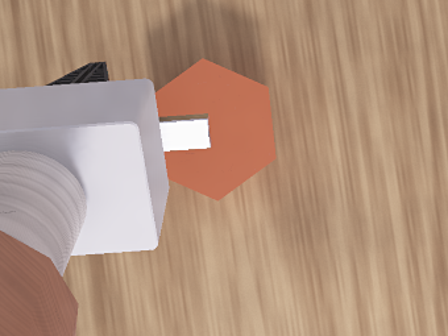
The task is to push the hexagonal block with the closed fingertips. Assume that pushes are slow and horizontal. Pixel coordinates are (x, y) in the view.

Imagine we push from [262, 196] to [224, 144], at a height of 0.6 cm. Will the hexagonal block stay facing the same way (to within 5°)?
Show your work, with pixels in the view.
In the view, it goes mostly up.
The center of mass is at [212, 130].
The push's line passes through the center of mass.
Pushing up, through the center of mass, slides it with almost no turn.
Answer: Yes
